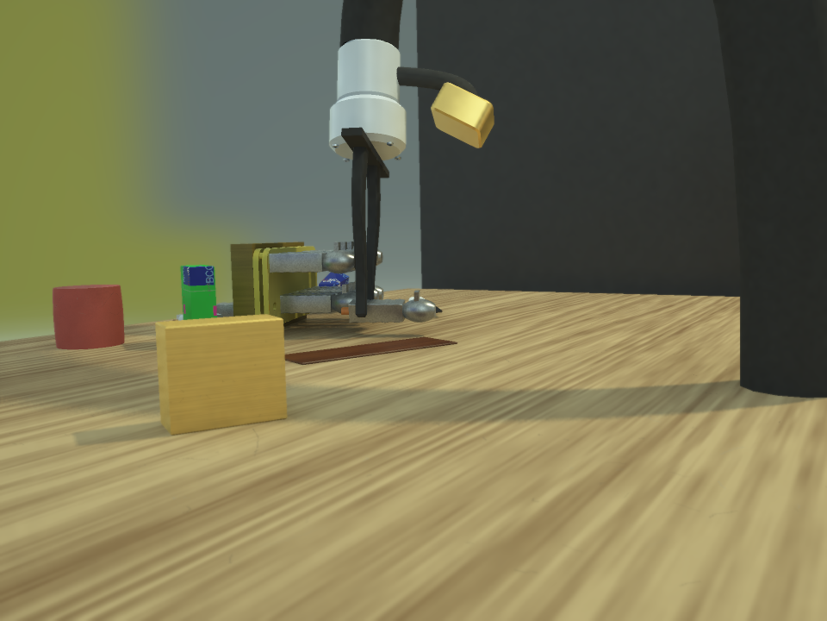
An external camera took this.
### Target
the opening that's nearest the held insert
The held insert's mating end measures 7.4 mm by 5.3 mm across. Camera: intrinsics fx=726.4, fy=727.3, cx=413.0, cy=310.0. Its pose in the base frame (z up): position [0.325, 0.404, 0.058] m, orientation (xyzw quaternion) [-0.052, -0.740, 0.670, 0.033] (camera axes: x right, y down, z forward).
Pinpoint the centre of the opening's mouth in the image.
[274, 306]

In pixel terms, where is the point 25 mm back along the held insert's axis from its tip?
[374, 310]

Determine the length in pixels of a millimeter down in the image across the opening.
1.3

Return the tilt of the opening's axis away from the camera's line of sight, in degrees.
71

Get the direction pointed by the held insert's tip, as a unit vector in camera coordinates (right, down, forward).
[-0.99, 0.01, 0.15]

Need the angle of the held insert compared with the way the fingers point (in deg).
90

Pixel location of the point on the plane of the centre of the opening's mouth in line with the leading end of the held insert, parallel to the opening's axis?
[275, 311]

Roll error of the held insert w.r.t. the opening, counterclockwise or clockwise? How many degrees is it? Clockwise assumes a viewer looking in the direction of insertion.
Unclear from this view: somewhere between 0 deg and 47 deg counterclockwise. I'd look again from closer, or from another side.

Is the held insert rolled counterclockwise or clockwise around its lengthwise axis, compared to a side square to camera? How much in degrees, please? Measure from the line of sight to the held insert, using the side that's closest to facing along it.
Hard to tell from this view: somewhere between 2 deg counterclockwise and 49 deg counterclockwise. I'd look again from closer, or from another side.

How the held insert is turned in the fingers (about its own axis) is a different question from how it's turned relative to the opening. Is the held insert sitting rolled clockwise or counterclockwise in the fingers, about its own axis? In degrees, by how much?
Can't tell exactly from this view: probably between 3 deg counterclockwise and 50 deg counterclockwise. I'd look again from closer, or from another side.

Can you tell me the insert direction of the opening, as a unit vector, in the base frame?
[0.96, -0.26, 0.00]

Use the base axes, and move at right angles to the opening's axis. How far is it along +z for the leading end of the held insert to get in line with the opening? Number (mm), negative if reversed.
4.1

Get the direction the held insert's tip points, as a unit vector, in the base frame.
[0.96, -0.26, 0.00]

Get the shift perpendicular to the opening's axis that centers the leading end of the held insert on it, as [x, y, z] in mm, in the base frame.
[0.1, 0.5, 4.1]

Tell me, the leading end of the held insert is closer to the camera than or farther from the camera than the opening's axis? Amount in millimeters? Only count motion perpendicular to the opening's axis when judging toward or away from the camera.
Hard to tell from this view: somewhere between 4.0 mm closer and 6.0 mm farther. A closer look or another angle would help.
